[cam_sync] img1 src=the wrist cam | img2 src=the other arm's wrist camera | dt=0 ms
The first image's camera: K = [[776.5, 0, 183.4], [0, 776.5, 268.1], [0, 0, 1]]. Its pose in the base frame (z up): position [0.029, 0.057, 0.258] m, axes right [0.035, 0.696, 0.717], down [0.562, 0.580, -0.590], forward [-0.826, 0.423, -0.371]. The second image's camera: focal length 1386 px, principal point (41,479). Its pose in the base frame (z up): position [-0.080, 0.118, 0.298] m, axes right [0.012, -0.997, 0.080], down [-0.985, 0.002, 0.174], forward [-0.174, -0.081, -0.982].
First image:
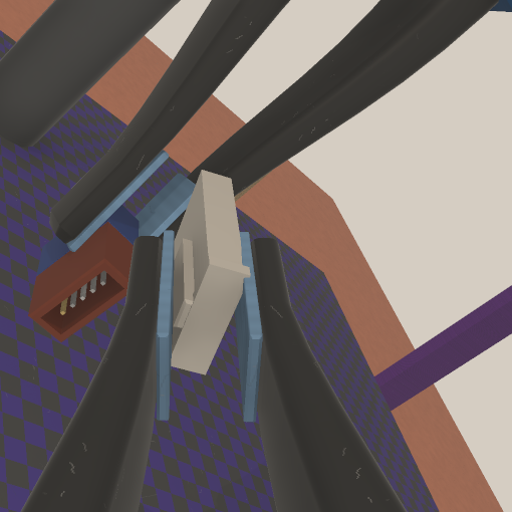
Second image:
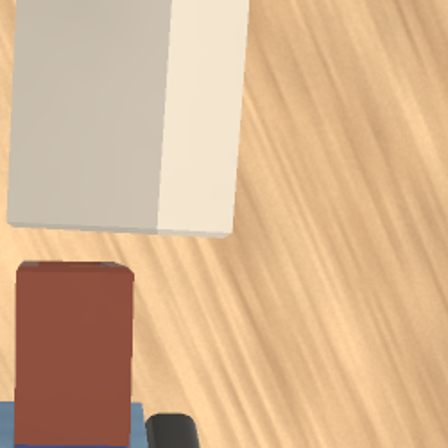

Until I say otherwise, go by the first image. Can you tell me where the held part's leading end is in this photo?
(200,214)
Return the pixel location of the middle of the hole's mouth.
(82,303)
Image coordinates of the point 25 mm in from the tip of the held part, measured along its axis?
(206,302)
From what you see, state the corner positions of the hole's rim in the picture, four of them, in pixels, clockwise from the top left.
(40,317), (104,270), (124,288), (60,334)
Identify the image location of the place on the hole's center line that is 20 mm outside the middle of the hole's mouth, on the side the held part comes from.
(72,379)
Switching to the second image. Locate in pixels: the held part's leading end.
(111,232)
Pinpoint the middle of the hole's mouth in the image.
(71,263)
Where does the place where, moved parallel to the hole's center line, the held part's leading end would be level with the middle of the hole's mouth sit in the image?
(110,275)
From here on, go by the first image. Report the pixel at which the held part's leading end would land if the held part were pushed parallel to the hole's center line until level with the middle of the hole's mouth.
(199,207)
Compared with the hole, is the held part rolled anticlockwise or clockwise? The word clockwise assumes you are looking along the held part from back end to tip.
Anticlockwise
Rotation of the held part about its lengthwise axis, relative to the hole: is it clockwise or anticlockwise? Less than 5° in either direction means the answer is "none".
Anticlockwise
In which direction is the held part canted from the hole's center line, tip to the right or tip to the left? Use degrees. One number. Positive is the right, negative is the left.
+1
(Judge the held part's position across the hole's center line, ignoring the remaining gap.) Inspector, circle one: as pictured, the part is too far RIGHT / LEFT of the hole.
Right
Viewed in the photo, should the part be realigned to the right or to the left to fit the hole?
Left
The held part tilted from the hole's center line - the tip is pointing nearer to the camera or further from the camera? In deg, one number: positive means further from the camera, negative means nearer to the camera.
+2
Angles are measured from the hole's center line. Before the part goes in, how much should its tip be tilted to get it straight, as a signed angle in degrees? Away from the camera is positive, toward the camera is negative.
-2°
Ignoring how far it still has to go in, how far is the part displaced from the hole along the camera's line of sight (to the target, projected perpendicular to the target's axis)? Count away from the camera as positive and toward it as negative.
-20.3 mm
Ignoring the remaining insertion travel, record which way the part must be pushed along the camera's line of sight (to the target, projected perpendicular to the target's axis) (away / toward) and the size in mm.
Away, 20.3 mm
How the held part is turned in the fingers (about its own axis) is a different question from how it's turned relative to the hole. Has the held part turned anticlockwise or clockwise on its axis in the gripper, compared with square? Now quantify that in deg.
Clockwise, 18°
